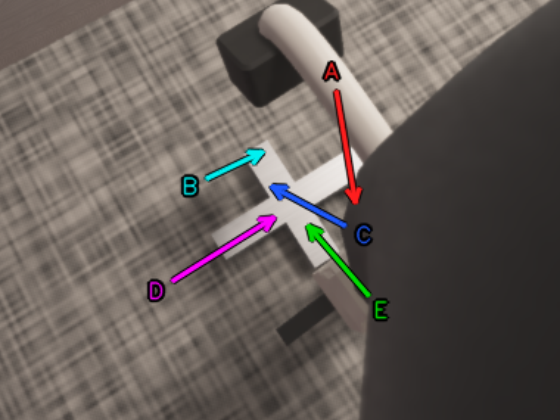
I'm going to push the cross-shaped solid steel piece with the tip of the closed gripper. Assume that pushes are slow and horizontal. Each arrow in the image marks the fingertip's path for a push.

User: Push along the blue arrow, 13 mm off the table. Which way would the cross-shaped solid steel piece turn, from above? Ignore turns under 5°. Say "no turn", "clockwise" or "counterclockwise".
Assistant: counterclockwise
